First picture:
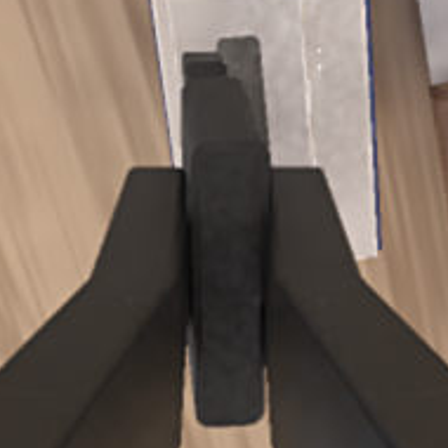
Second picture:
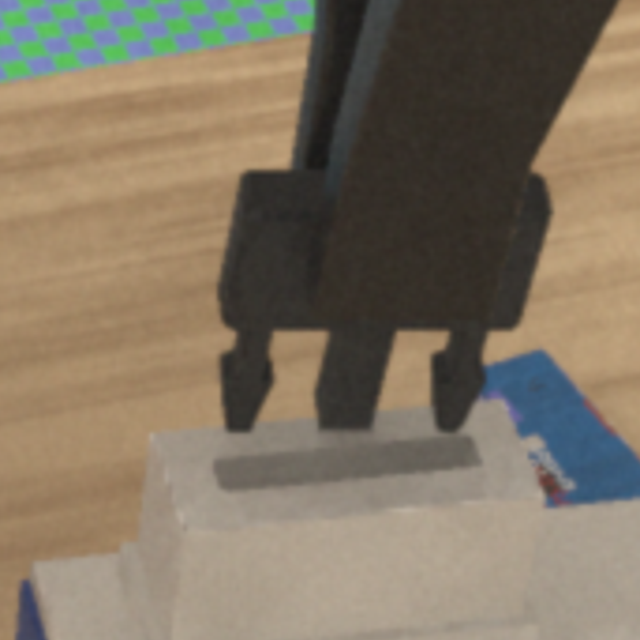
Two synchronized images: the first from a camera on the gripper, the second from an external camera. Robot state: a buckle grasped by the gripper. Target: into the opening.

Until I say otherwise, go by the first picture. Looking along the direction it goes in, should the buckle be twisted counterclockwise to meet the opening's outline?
Yes.
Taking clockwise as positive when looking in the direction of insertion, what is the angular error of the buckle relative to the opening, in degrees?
6°
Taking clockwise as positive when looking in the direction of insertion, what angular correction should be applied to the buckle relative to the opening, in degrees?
-6°
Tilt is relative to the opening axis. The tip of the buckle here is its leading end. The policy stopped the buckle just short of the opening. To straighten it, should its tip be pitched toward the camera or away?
Its tip should be pitched toward the camera.
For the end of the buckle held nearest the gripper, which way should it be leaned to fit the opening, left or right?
left
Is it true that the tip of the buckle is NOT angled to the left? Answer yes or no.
no
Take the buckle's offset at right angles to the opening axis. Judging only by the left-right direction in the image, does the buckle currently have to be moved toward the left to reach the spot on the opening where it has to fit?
No
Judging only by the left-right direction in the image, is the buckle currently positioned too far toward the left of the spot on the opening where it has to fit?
Yes
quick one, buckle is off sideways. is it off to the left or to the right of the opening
to the left
